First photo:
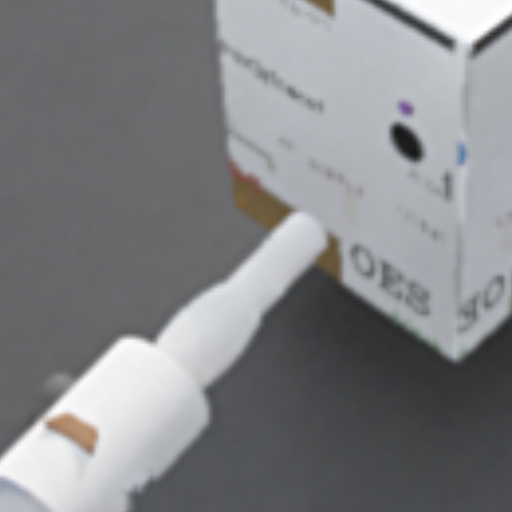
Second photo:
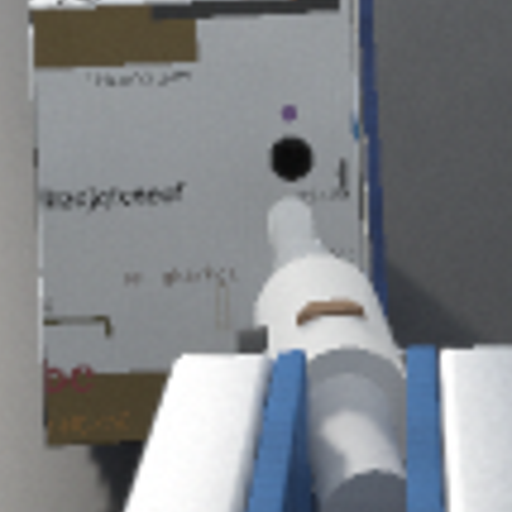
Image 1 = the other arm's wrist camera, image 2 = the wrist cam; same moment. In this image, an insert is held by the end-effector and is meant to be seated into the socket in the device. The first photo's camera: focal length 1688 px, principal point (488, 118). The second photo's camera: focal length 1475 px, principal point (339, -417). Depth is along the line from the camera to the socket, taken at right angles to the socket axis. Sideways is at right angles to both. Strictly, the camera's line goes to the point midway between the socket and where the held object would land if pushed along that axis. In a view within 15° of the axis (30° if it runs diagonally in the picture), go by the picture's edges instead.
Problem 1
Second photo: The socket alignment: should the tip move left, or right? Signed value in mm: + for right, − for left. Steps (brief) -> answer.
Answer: Tip at (289, 220), socket at (291, 158)
Gap along the axis ≈ 16.1 mm
Pushed straight in, it lands at (294, 171)
Its miss has a component of 4.5 px right
Scale that way ≈ 8.23 px/mm
Offset = 4.5 / 8.23 = 0.5 mm
Answer: -0.5
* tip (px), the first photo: (309, 230)
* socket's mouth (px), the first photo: (406, 142)
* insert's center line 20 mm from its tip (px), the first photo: (192, 352)
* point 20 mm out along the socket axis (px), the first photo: (281, 239)
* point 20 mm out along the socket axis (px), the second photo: (284, 219)
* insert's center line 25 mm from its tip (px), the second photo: (317, 321)
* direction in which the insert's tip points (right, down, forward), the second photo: [-0.14, 0.05, 0.99]
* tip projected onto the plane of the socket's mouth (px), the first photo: (408, 153)
